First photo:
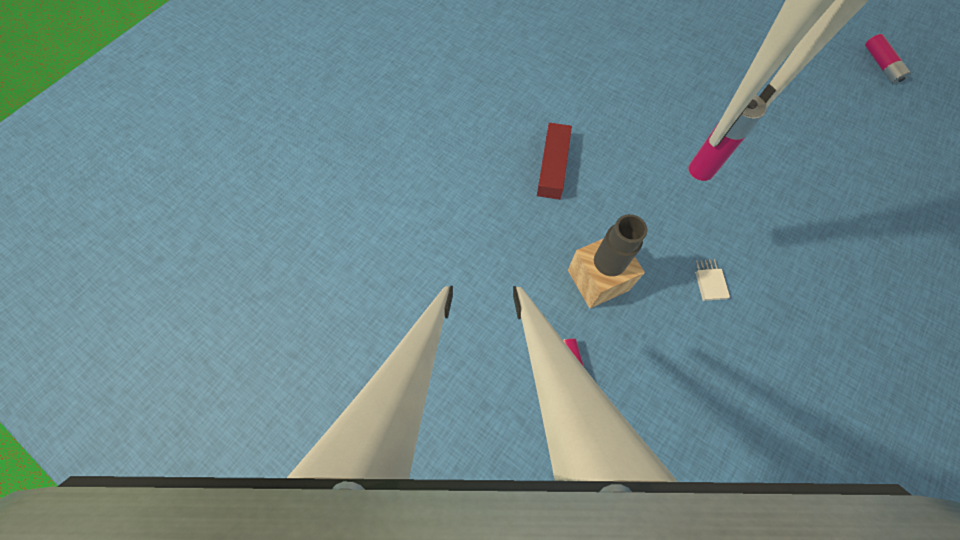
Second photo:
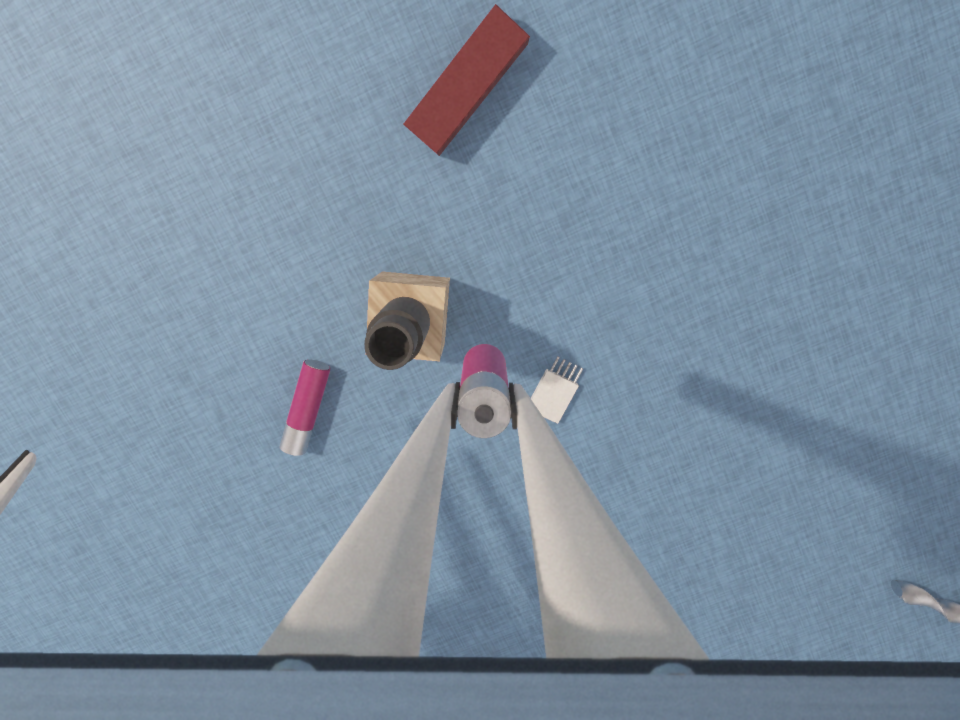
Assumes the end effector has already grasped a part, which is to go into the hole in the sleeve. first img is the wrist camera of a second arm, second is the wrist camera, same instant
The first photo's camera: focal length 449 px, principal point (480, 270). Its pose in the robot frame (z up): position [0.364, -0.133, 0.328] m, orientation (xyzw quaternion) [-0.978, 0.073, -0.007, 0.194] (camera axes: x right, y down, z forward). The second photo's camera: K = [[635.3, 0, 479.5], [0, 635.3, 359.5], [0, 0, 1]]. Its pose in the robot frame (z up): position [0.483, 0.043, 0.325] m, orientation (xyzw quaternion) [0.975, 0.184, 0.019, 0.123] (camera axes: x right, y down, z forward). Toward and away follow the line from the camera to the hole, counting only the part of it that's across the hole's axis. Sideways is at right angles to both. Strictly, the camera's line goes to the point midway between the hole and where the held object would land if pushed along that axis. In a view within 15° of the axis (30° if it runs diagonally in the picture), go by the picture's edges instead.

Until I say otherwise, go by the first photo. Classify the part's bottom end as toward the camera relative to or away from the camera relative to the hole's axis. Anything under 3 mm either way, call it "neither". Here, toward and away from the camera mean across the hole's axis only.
Away
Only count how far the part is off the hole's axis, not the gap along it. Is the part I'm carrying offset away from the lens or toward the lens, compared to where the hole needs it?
It's offset away from the lens.
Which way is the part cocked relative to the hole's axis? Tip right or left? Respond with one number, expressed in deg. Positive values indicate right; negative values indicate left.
0
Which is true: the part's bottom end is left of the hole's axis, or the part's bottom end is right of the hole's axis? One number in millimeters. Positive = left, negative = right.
-13.5
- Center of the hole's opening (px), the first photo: (631, 227)
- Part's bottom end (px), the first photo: (701, 170)
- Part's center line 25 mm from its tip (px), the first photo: (723, 141)
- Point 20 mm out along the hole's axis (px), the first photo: (642, 211)
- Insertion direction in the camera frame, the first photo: [0.01, 0.38, 0.92]
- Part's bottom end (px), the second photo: (484, 364)
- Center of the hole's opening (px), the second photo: (388, 346)
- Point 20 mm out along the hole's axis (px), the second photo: (380, 359)
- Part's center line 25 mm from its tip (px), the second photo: (484, 385)
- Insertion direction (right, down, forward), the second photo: [0.01, -0.25, 0.97]
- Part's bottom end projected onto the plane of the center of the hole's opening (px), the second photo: (484, 343)
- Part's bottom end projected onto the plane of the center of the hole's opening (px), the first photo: (679, 200)
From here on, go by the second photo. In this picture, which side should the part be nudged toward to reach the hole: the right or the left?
It should be nudged toward the left.
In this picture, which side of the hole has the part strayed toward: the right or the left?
It has strayed toward the right.
